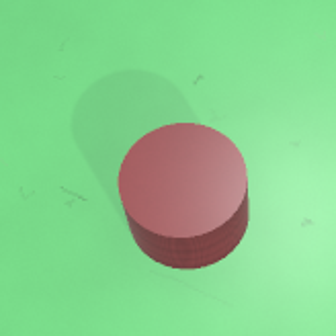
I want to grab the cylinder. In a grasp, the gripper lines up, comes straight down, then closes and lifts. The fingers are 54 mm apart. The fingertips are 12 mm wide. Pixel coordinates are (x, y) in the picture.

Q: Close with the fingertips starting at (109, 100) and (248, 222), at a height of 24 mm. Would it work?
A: No
